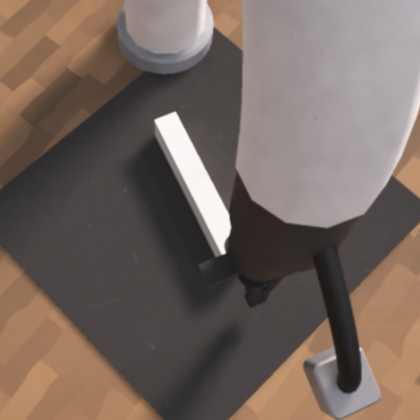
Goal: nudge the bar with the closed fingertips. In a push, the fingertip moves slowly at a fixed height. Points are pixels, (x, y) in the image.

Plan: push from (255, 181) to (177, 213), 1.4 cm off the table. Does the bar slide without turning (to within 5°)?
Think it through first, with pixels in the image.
In the image, it goes mostly left.
The center of mass is at (199, 191).
The push's line passes below the center of mass.
Pushing left, below the center of mass, turns it clockwise.
Answer: No
